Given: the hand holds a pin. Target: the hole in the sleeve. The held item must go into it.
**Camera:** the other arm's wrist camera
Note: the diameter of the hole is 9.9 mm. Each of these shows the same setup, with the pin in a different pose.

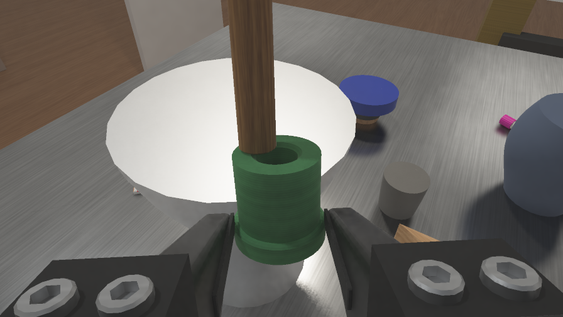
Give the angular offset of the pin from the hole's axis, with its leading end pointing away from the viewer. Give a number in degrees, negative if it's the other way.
-1

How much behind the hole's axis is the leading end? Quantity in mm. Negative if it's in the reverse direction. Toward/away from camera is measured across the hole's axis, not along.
+3

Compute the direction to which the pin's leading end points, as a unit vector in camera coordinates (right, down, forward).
[0.02, 0.90, 0.44]

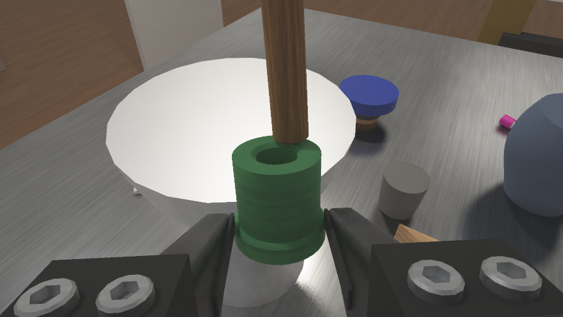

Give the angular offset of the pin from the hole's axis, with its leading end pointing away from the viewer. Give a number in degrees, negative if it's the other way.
-1

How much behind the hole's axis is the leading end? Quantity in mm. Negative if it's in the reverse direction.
+6

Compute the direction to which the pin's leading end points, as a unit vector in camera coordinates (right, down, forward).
[0.07, 0.90, 0.44]

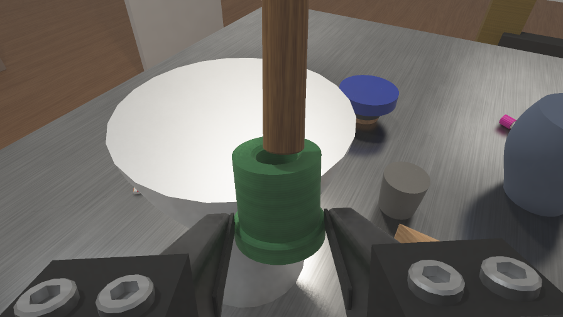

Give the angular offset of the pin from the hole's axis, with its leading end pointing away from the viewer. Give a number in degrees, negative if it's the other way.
-9

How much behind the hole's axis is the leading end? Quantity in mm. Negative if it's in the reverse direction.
-5

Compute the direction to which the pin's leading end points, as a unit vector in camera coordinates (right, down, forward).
[-0.01, 0.95, 0.31]

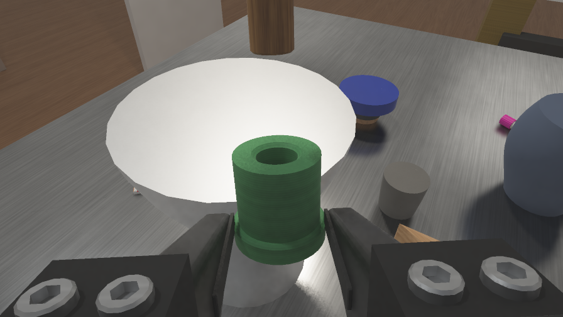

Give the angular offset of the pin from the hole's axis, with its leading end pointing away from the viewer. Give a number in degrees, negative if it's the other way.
0

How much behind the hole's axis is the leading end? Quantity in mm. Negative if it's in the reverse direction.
0

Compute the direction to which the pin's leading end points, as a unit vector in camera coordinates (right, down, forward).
[0.03, 0.89, 0.45]

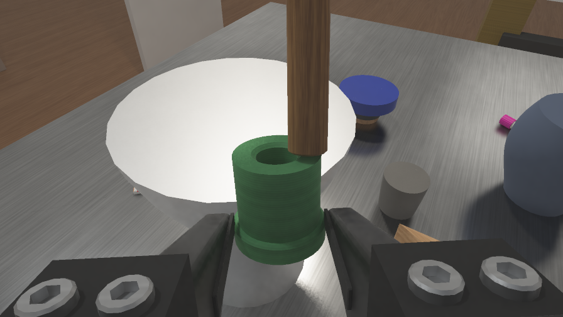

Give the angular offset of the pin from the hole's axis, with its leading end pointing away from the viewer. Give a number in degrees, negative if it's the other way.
-11

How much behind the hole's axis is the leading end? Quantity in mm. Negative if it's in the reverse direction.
-2

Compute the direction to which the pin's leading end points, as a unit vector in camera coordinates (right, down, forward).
[0.01, 0.96, 0.27]

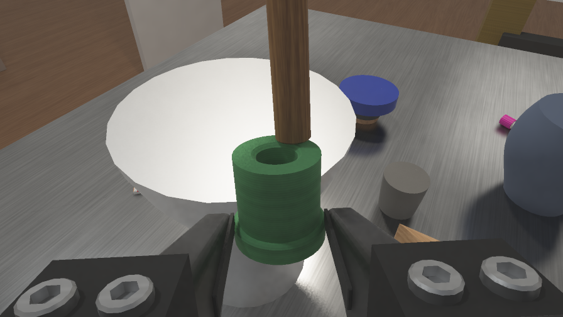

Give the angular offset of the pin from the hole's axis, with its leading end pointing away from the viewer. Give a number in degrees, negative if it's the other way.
-3

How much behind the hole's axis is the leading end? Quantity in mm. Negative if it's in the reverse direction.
+7

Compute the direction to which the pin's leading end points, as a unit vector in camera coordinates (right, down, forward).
[0.05, 0.91, 0.41]

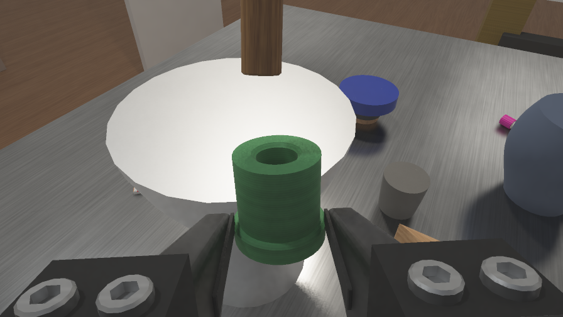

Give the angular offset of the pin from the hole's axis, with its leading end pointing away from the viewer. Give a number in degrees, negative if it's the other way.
-9

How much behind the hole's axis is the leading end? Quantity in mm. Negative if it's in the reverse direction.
+5

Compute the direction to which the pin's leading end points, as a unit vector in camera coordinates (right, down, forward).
[-0.03, 0.95, 0.31]
